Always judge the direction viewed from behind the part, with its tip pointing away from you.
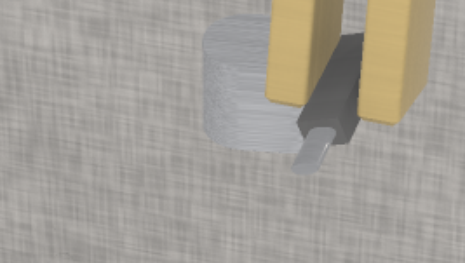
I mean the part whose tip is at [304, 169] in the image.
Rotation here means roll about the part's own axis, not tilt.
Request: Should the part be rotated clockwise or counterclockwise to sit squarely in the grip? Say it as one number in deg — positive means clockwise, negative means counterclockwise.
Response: -21

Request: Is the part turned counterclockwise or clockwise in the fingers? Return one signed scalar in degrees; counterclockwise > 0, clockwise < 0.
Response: -21
